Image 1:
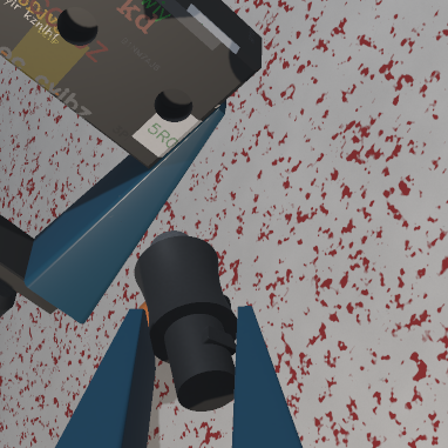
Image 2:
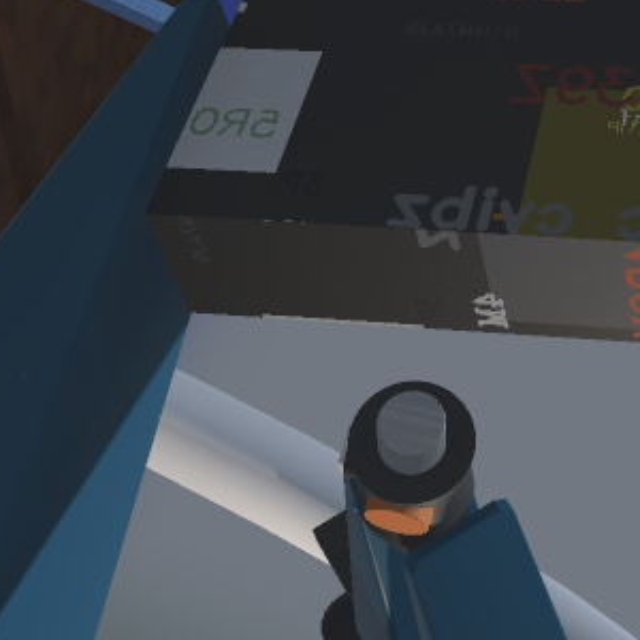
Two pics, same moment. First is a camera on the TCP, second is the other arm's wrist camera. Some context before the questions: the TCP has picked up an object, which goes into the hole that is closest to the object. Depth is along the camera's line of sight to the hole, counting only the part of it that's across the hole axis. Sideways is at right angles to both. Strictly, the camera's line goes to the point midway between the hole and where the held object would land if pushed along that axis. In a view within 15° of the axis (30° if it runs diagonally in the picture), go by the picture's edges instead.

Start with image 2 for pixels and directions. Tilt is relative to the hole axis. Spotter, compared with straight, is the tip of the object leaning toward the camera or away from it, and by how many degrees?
Toward the camera, 13.8°
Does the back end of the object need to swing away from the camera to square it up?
No
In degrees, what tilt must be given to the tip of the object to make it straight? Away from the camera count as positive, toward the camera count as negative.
+13.8°
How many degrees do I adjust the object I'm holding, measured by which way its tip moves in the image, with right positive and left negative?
-5.0°
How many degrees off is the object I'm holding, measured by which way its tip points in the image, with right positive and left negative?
5.0°
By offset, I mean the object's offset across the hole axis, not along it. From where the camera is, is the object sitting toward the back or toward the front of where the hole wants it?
back
